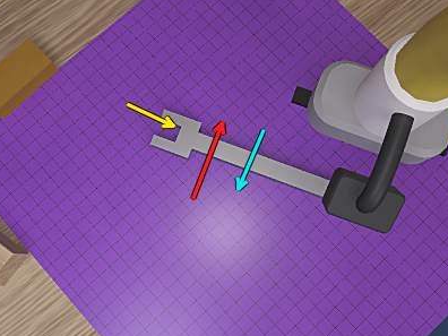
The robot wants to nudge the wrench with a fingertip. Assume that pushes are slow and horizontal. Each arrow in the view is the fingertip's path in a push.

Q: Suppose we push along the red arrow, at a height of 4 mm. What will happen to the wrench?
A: It slides, and turns clockwise by about 20° (seen from above).
